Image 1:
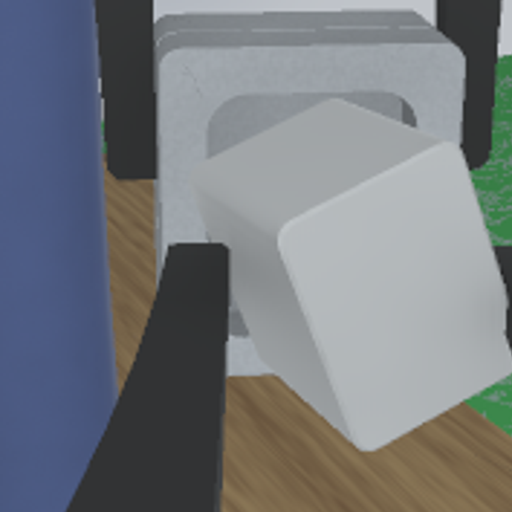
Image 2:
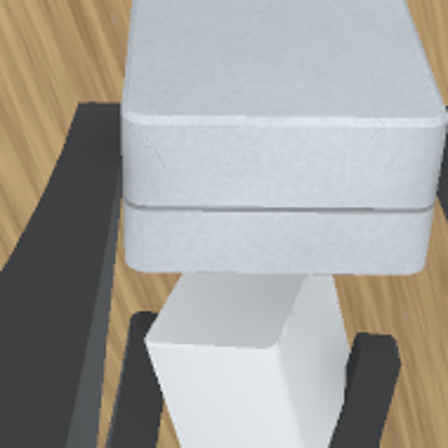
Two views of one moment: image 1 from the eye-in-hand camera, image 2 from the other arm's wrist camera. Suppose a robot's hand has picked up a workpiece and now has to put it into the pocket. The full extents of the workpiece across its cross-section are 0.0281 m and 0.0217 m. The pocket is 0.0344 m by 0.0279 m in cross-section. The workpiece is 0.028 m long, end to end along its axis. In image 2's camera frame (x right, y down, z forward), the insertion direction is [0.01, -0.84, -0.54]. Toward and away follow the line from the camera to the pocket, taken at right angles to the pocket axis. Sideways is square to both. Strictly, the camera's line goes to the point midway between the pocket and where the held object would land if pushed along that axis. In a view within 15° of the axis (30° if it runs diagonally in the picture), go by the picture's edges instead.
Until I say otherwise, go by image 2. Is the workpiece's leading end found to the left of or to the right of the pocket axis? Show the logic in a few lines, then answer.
Leading end at (236, 286), pocket at (266, 175)
Gap along the axis ≈ 18.0 mm
Pushed straight in, it lands at (240, 191)
Its miss has a component of 24.4 px left
Scale that way ≈ 6.8 px/mm
Offset = 24.4 / 6.8 = 3.6 mm
=> left

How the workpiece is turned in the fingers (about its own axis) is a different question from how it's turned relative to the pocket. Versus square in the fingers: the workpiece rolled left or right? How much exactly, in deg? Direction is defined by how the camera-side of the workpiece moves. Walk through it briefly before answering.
Across its leading end, its midline runs from (176, 285) to (300, 288)
Square in the fingers, that would run from (171, 300) to (302, 272)
So it's rolled about 22° left
=> left, 22°

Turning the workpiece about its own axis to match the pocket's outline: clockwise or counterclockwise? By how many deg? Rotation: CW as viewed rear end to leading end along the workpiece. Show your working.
Across its leading end, its midline runs from (176, 285) to (300, 288)
Matched to the pocket, that would run from (171, 299) to (302, 273)
So it's rolled about 21° counterclockwise
=> clockwise, 21°

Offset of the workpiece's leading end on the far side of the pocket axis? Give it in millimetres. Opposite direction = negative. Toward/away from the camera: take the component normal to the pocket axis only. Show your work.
Image 2: leading end at (236, 286), pocket at (266, 175)
Image 1: leading end at (302, 234), pocket at (310, 218)
Let g be the gap along the axis, d the offset away from image 2's camera, and s the offset to the right in image 2
s ≈ -3.6 mm
In image 2 it looks 17.5 mm out along the axis: 0.83 g - 0.56 d - 0.01 s = 17.5
In image 1 it looks 1.3 mm out along the axis: 0.36 g + 0.87 d + 0.32 s = 1.3
Solving: g = 17.9 mm, d = -4.6 mm
=> -4.6

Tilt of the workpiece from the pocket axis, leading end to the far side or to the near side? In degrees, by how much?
far side, 3°

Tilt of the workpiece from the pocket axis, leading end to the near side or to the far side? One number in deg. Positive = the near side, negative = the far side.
-3

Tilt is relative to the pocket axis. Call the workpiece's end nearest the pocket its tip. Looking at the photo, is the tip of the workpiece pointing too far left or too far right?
It's pointing too far left.

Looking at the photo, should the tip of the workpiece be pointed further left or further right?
It should be pointed further right.
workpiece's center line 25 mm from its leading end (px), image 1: (397, 294)
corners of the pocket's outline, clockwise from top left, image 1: (206, 95), (419, 90), (406, 331), (208, 339)
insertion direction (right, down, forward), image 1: [-0.10, -0.38, 0.92]
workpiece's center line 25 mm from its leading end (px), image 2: (270, 407)
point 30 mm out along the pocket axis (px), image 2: (257, 326)
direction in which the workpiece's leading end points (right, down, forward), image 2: [-0.25, -0.85, -0.46]
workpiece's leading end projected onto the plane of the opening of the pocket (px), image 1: (282, 188)
